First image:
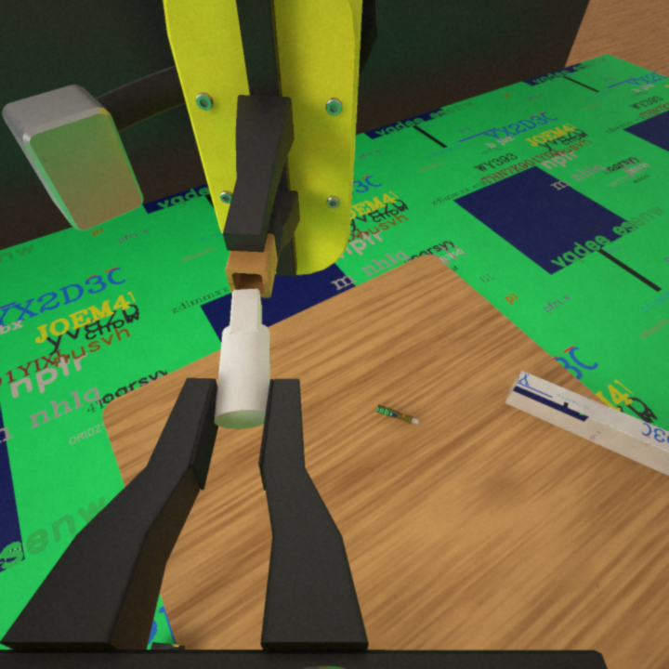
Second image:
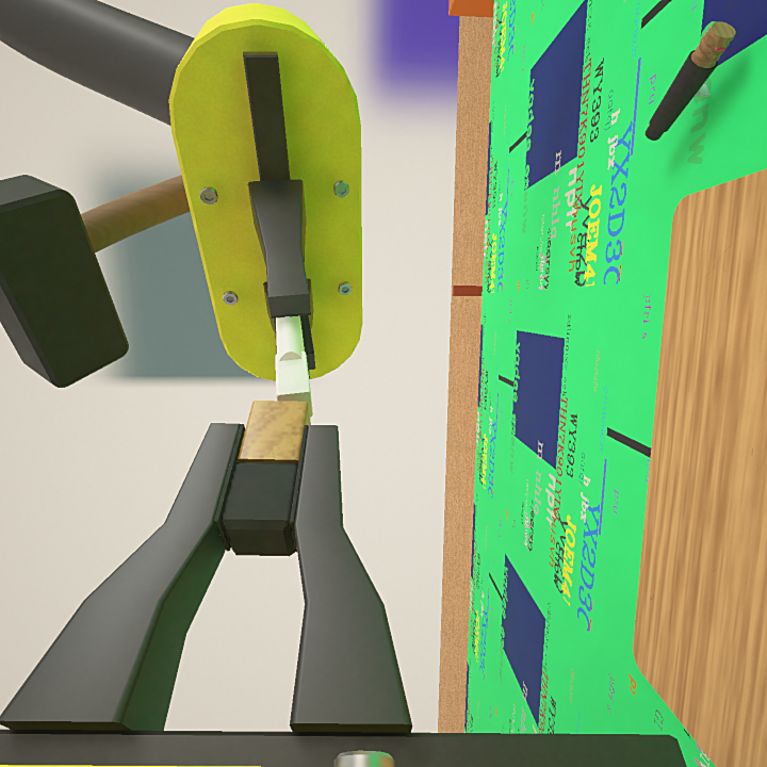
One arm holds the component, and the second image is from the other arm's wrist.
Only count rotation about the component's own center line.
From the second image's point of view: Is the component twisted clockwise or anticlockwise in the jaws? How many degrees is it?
0°
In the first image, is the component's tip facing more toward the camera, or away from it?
away
